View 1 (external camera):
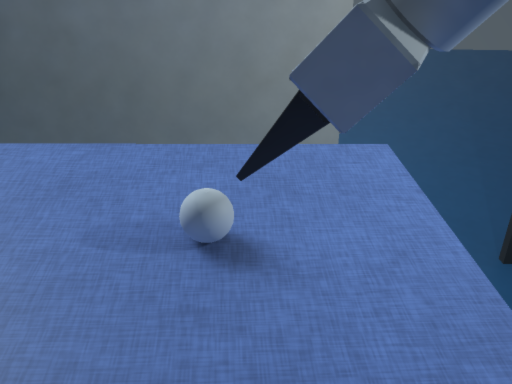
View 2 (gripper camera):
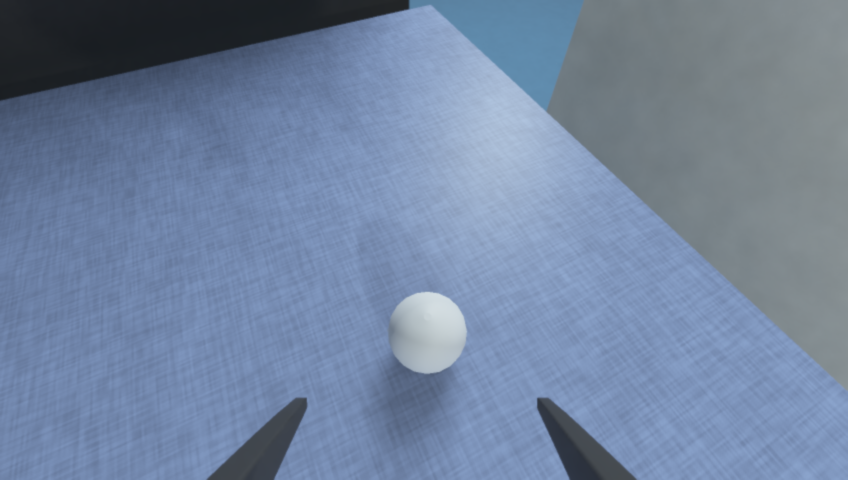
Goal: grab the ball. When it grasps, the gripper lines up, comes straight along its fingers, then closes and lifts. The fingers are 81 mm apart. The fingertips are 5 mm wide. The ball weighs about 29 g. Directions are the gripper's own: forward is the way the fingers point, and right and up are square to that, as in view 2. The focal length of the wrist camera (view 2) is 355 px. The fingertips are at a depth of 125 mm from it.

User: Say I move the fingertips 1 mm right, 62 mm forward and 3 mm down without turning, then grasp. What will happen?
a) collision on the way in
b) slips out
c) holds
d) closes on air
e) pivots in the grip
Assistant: b
